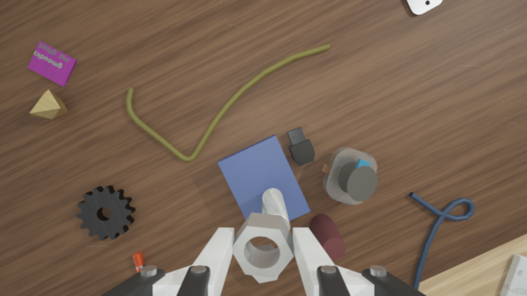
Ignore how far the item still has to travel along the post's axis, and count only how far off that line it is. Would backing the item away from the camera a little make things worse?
No

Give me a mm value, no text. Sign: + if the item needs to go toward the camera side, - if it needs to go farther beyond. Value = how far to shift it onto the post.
-0.9

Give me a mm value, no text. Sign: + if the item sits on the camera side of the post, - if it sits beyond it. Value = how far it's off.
0.9

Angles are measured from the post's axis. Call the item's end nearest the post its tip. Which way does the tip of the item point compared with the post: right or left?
Right

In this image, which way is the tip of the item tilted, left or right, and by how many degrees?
Right, 7 degrees

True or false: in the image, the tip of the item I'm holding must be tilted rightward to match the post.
False

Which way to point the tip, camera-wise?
Away from the camera.

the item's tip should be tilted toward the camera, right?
no

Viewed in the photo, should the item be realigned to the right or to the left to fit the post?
Right

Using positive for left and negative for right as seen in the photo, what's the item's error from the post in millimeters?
+6.1 mm
